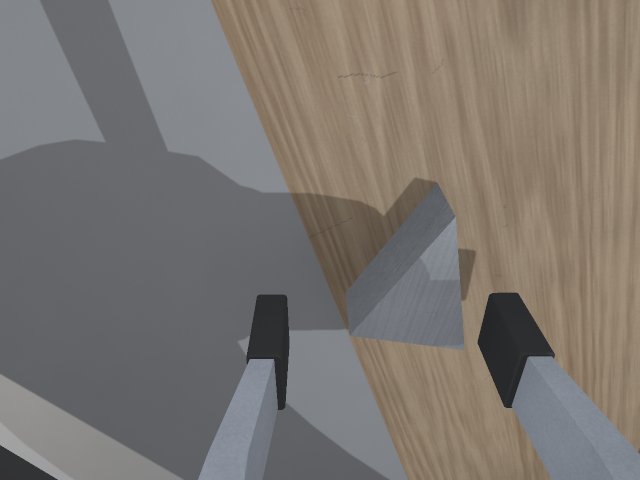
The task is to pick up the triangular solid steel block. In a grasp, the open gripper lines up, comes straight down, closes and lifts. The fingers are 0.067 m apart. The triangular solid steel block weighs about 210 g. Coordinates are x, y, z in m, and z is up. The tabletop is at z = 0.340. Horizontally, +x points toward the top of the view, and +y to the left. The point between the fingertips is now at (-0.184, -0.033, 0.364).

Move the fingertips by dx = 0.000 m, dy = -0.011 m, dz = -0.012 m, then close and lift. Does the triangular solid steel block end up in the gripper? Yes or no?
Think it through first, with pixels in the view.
Open fingertips: (320, 298) and (502, 296)
Their height above the table: 0.012 m
Way in: clear.
The fingers overlap it by 0.013 m from their tips.
Width at the pads: 0.041 m
Once gripped, the pads press on it about 5° from head-on.
Weight: about 210 g
Center of mass: (415, 283), 0.009 m horizontally from the middle of where it's gripped
The pads can hold that.
Answer: Yes

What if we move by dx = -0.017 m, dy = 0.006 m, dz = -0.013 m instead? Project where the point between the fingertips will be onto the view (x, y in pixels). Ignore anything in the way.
(362, 329)

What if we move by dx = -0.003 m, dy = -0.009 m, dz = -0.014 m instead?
(403, 301)

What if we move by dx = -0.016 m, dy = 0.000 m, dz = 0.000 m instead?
(382, 354)

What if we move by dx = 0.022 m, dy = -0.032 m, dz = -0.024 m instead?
(470, 229)

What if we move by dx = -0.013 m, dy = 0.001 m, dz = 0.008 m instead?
(382, 362)

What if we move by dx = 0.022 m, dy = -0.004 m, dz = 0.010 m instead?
(409, 286)
